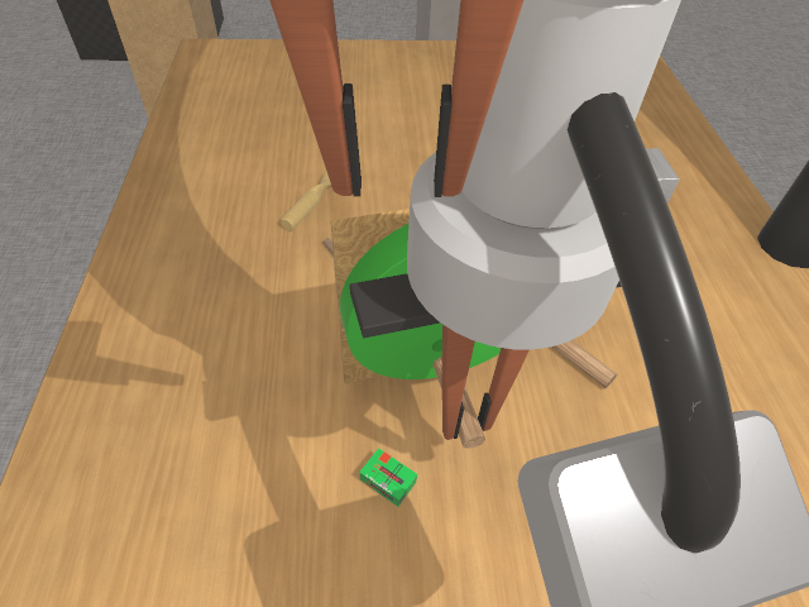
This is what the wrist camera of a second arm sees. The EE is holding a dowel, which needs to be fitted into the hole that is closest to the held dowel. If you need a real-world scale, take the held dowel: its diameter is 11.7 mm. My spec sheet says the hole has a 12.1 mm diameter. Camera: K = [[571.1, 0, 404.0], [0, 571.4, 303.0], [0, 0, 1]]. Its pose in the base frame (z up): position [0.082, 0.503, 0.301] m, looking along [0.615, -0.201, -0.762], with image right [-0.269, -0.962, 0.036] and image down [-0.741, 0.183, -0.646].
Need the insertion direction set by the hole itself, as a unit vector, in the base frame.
[1.00, 0.00, 0.00]
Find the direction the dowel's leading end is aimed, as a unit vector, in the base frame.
[1.00, 0.00, 0.00]
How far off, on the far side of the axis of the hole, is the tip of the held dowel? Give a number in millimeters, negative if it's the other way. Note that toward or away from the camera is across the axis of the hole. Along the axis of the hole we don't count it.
-1.2
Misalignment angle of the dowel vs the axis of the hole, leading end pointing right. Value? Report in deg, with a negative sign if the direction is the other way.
0.0
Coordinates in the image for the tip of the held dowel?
(443, 362)
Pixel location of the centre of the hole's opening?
(442, 344)
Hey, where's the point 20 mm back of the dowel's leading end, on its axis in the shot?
(455, 393)
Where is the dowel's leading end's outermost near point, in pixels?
(441, 356)
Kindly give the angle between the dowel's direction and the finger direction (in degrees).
90.0
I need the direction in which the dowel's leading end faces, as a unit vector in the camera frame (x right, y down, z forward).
[-0.27, -0.74, 0.62]
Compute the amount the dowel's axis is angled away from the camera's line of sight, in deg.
58.9
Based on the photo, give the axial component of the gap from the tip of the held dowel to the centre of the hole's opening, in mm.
11.3
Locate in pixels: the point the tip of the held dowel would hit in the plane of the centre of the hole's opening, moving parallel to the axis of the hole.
(436, 345)
